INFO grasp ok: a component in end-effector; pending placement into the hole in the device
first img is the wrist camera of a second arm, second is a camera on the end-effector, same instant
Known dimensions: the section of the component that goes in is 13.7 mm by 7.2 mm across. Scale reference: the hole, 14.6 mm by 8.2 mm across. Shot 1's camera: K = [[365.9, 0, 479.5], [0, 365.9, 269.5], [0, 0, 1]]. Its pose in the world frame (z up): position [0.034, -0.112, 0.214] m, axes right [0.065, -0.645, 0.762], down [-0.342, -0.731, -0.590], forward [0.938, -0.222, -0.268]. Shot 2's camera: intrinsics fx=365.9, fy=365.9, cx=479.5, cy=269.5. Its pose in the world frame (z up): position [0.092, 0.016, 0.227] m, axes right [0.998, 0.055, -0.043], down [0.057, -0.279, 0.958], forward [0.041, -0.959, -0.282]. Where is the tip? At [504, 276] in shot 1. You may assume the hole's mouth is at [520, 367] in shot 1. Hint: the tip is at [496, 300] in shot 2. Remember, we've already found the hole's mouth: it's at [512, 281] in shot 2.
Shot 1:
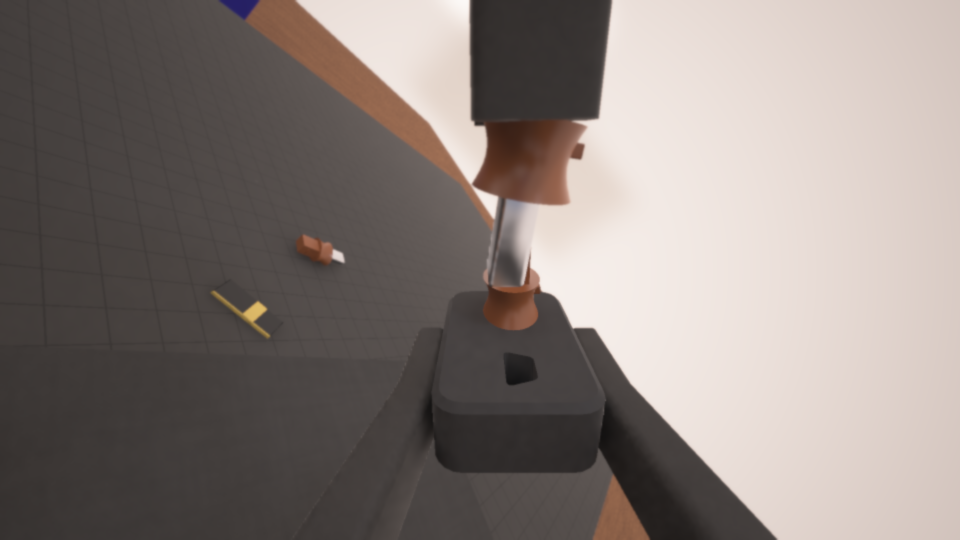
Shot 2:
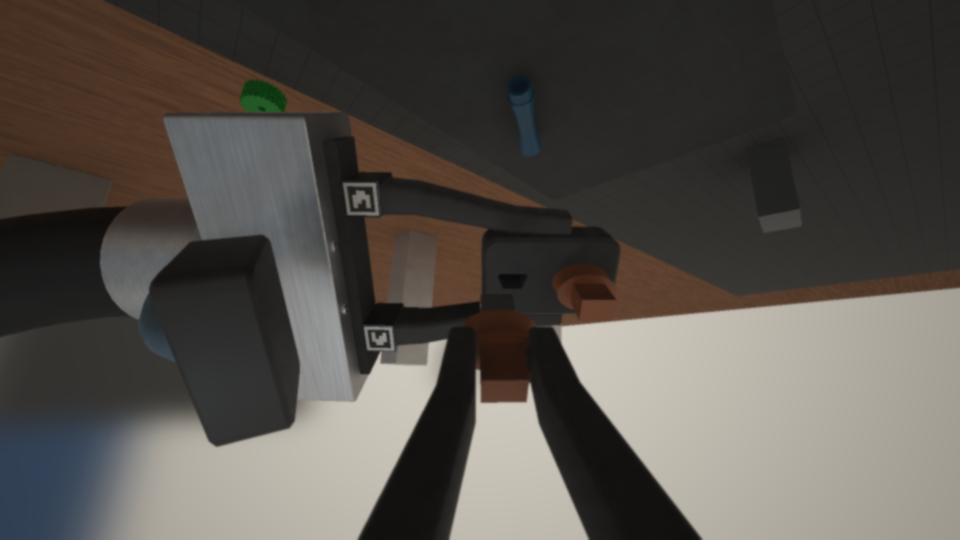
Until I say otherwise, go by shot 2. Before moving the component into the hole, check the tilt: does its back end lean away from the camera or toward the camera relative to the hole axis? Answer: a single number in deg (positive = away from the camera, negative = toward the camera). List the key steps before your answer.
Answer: If it were straight, the component would be seen about 29° from end-on
It's seen about 37° from end-on
Its back end leans 37 - 29 = 8° away from the camera, so its tip points toward the camera
So: 8

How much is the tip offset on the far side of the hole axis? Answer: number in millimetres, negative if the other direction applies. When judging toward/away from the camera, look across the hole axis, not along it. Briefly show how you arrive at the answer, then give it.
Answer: Shot 2: tip at [496, 300], hole at [512, 281]
Shot 1: tip at [504, 276], hole at [520, 367]
Let g be the gap along the axis, d the offset away from shot 2's camera, and s the offset to the right in shot 2
s ≈ -8.7 mm
In shot 2 it looks 6.2 mm out along the axis: 0.45 g + 0.89 d + 0.05 s = 6.2
In shot 1 it looks 18.1 mm out along the axis: 0.82 g + 0.17 d + 0.54 s = 18.1
Solving: g = 29.3 mm, d = -7.4 mm
So: -7.4
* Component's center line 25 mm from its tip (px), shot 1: [527, 152]
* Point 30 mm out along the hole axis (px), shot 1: [525, 258]
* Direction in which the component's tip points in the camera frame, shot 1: [-0.15, 0.93, 0.34]
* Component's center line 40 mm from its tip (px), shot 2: [502, 375]
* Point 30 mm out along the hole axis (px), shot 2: [519, 312]
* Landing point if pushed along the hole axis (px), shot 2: [492, 271]
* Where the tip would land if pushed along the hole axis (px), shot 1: [501, 392]

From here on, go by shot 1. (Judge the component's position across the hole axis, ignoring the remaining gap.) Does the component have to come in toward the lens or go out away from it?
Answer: out

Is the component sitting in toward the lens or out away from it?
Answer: in
